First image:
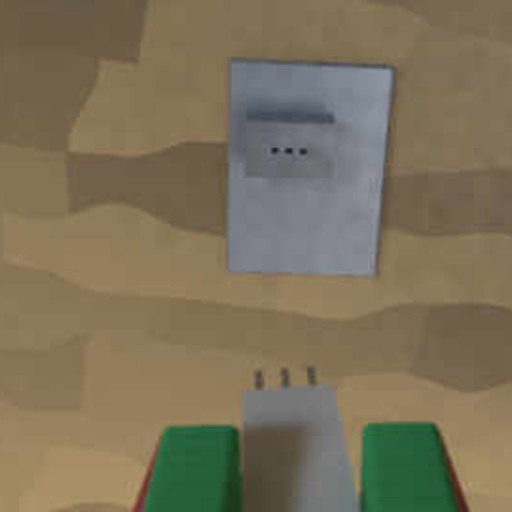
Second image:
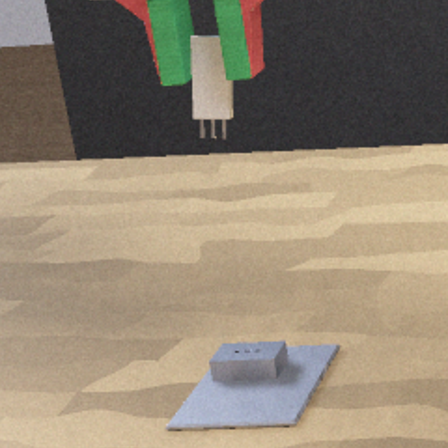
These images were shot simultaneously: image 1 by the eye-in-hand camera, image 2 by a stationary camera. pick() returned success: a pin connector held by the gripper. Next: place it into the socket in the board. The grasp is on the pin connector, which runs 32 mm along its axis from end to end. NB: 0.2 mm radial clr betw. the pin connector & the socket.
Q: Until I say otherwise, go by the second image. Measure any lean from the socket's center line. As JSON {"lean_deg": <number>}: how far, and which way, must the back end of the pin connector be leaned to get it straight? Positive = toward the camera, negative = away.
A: {"lean_deg": 6.3}

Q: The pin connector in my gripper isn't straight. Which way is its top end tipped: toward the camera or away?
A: Away from the camera.

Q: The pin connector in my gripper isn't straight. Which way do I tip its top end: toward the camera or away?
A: Toward the camera.

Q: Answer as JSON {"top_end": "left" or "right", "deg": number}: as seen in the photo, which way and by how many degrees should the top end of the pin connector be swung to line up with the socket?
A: {"top_end": "left", "deg": 7.5}

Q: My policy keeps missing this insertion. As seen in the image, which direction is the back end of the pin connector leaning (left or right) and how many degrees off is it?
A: Right, 7.5 degrees

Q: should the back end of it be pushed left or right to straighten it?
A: left
